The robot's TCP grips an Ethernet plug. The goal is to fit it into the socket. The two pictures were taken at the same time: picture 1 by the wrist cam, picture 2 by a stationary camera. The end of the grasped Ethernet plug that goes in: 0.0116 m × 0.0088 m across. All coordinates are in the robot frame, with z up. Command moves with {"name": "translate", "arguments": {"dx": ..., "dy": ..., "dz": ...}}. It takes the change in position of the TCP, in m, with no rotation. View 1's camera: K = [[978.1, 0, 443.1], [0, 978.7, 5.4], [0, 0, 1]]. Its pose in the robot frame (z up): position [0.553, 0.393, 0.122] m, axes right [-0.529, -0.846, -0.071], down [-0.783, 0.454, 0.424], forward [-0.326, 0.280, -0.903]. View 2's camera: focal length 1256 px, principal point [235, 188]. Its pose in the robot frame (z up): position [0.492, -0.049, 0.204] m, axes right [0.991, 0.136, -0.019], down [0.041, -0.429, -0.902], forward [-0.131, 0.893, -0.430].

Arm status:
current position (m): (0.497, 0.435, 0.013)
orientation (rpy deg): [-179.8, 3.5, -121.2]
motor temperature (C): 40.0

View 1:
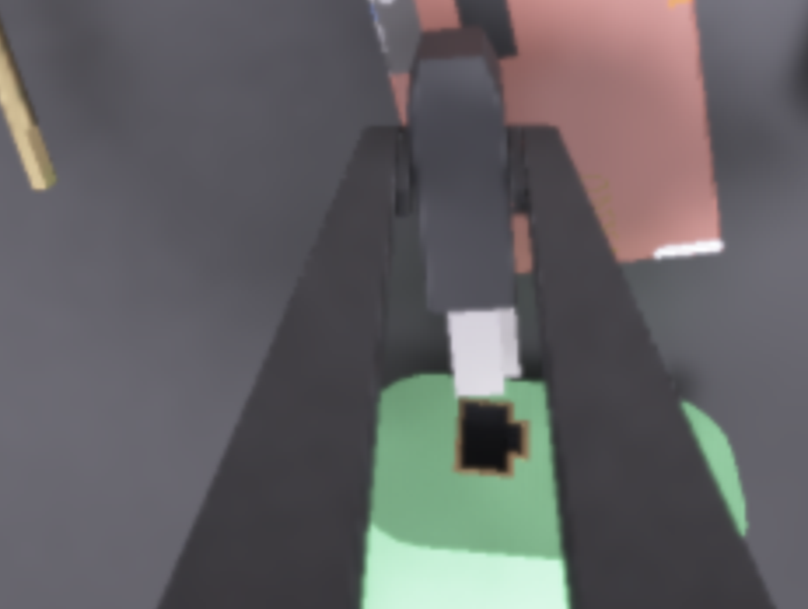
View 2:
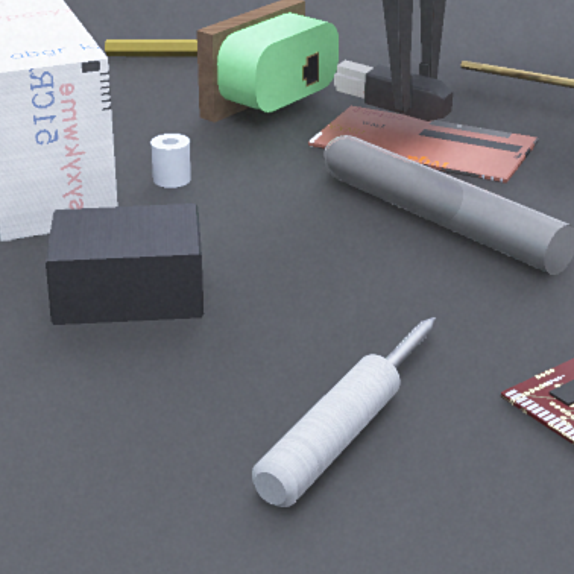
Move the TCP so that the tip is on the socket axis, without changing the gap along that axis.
{"name": "translate", "arguments": {"dx": -0.001, "dy": -0.001, "dz": 0.000}}
